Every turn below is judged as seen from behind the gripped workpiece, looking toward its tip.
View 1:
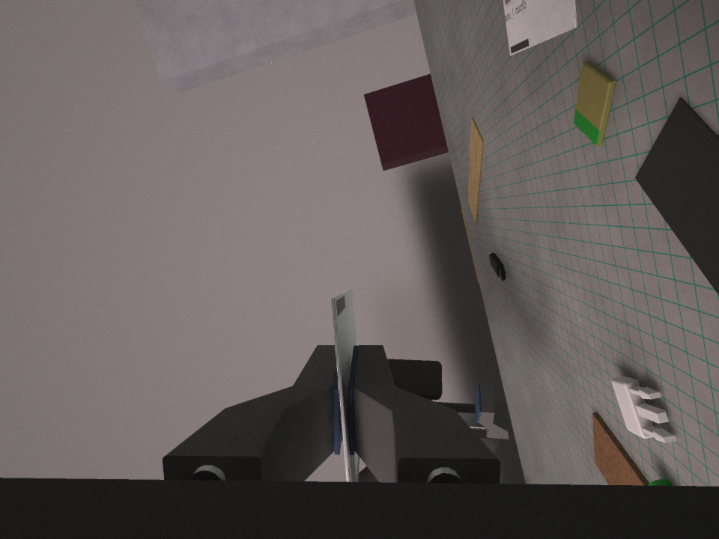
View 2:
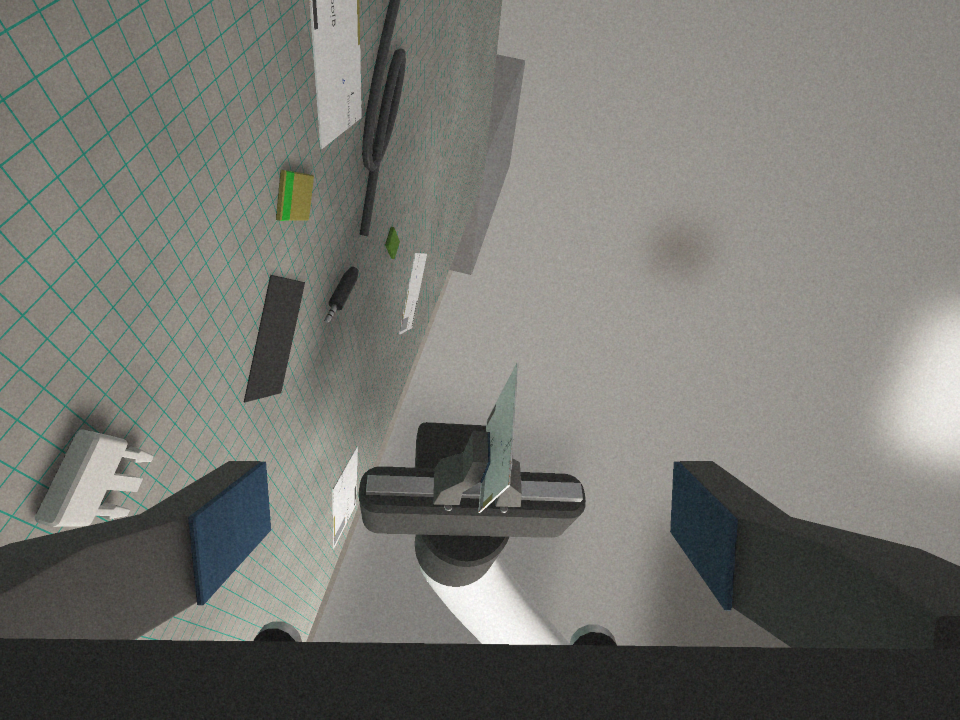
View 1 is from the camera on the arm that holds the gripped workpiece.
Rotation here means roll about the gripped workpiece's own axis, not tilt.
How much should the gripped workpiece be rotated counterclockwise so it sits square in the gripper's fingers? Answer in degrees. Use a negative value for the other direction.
-5
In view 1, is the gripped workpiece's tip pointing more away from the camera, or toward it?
Away
